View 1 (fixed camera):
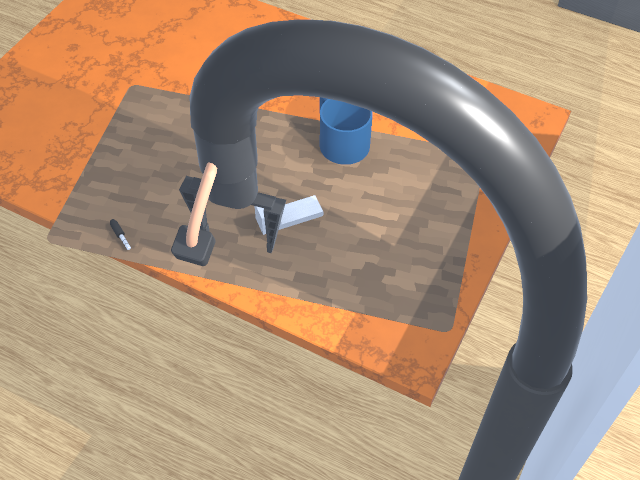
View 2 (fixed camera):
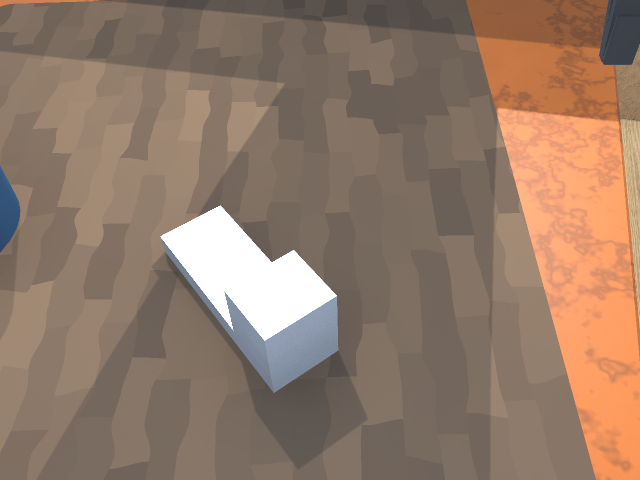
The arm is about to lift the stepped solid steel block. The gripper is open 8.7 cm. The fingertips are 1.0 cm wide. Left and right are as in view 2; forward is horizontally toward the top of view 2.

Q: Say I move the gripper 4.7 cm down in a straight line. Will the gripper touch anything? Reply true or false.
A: false
